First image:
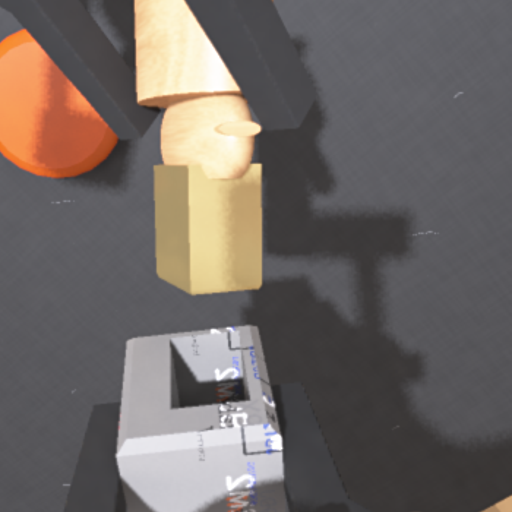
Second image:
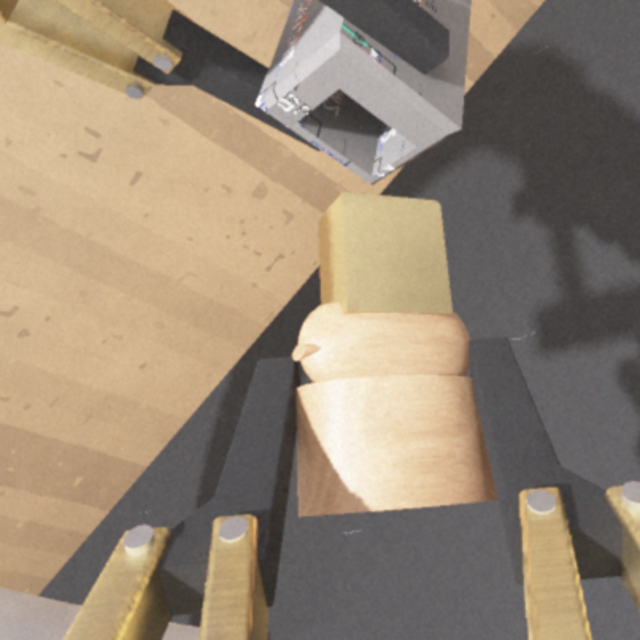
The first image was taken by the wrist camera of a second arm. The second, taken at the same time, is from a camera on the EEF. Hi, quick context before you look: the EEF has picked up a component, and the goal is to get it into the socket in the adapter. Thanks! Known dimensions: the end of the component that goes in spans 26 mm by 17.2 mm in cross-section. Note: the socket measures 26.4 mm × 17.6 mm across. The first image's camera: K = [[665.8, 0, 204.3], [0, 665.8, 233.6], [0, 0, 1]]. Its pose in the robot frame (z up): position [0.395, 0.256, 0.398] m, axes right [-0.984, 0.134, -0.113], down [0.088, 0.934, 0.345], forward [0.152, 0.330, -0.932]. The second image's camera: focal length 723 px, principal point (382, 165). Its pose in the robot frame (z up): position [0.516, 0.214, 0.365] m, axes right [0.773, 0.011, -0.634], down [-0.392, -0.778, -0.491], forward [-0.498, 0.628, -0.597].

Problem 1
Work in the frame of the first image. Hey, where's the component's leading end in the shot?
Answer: (206, 282)

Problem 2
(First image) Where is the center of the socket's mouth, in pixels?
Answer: (207, 367)

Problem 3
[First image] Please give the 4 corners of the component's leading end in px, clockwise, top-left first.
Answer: (159, 277), (218, 272), (259, 288), (191, 294)

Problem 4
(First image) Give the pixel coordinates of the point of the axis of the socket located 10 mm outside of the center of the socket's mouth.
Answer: (203, 332)

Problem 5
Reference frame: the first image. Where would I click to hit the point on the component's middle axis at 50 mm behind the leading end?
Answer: (202, 70)

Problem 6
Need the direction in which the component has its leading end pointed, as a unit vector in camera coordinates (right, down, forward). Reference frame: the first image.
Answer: [0.02, 0.99, 0.11]

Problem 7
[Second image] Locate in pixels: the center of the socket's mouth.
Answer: (356, 134)

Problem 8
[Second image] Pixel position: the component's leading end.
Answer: (378, 208)

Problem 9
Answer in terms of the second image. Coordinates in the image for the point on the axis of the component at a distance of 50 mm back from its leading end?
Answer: (394, 418)

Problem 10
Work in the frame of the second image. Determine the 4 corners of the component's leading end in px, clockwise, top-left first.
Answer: (342, 192), (436, 200), (409, 223), (320, 216)

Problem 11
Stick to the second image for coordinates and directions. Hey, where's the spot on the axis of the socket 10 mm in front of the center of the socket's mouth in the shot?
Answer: (350, 163)

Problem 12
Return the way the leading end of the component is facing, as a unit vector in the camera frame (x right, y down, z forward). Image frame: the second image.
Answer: [-0.07, -0.90, 0.42]

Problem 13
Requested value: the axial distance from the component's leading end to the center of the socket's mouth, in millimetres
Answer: 15.7 mm

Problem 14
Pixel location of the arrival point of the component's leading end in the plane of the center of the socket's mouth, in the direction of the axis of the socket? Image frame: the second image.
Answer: (386, 163)

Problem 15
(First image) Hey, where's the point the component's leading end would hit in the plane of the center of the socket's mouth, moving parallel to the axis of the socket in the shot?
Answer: (212, 336)

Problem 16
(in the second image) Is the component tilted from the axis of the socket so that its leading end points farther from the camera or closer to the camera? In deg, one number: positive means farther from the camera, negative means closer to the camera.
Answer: -16.1

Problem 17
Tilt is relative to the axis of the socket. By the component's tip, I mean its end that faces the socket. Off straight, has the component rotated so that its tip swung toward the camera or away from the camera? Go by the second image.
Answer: Toward the camera

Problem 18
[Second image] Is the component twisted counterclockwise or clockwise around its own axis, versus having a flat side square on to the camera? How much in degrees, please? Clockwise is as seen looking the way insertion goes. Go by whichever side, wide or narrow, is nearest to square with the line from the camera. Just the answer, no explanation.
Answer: clockwise, 24.1°

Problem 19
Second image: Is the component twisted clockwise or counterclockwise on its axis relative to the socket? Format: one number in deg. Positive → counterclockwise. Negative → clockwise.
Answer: 19.0

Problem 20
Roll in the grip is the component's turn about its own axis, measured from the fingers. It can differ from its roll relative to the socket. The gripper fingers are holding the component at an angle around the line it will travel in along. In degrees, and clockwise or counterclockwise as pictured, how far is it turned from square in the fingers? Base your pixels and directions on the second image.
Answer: 25.6 degrees, clockwise

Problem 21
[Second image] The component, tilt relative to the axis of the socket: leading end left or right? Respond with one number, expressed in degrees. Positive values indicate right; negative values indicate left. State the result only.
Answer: -13.7

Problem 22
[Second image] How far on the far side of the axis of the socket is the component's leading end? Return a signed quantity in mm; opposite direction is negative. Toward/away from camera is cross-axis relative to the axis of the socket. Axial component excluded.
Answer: 8.4

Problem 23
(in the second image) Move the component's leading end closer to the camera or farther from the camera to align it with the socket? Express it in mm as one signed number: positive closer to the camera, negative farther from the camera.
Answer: 8.4

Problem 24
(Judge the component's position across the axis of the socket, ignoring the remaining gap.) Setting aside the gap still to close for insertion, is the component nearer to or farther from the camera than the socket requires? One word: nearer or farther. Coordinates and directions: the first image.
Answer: farther

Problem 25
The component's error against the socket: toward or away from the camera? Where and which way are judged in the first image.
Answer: Away

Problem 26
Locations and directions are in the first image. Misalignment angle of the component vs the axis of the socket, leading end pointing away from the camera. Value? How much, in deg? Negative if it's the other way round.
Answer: -20.4

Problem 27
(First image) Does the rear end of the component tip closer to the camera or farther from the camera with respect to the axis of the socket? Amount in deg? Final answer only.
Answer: farther, 20.4°
